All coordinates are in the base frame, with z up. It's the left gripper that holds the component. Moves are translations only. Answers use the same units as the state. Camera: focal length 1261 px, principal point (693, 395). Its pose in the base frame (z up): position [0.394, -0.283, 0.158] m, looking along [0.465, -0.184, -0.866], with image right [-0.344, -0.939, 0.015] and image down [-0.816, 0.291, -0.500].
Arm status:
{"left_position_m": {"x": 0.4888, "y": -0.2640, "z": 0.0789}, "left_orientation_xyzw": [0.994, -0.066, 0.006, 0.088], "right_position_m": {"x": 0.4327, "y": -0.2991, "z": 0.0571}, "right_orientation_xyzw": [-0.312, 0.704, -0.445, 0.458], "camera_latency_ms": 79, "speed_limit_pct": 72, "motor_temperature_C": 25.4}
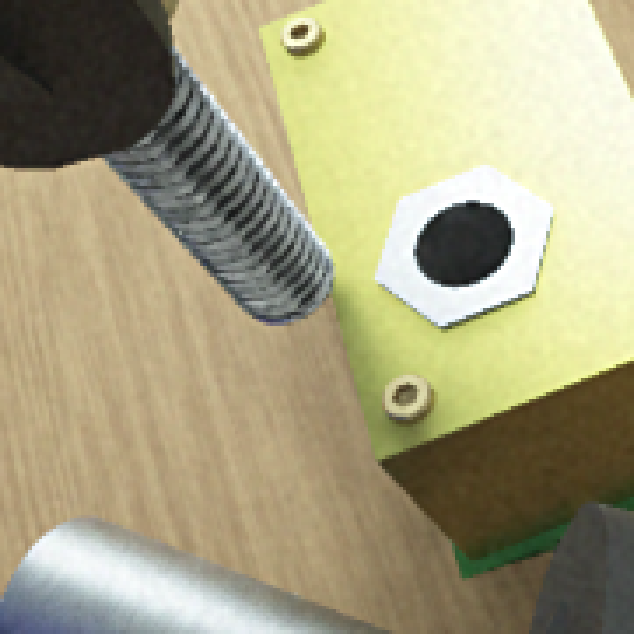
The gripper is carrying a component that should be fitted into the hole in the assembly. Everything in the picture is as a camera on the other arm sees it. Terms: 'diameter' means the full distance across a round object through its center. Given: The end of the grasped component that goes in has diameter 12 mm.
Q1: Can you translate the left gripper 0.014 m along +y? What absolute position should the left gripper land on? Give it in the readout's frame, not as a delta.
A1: {"x": 0.4888, "y": -0.2500, "z": 0.0789}

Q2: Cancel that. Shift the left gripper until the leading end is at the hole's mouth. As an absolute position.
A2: {"x": 0.4863, "y": -0.2846, "z": 0.0807}
